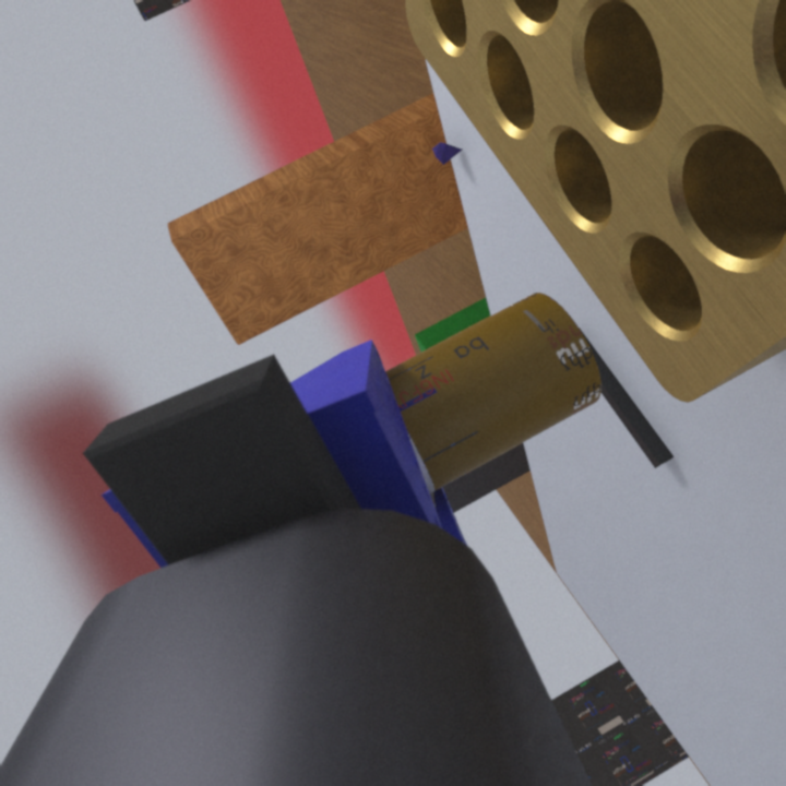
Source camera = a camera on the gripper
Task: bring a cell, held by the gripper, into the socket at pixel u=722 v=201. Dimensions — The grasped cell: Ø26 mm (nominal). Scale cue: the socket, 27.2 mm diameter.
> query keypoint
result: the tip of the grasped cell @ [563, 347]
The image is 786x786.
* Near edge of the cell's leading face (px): [587, 338]
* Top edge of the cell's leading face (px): [534, 293]
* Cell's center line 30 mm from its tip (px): [437, 415]
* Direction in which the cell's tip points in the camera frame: [0.88, -0.47, 0.08]
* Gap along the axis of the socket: 40.0 mm
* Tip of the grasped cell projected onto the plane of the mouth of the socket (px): [724, 261]
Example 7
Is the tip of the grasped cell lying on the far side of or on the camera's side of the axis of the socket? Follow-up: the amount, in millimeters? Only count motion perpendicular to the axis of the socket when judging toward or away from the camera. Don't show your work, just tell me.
Far side, 8.2 mm
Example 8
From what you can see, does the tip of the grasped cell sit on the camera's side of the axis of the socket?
No
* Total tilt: 0°
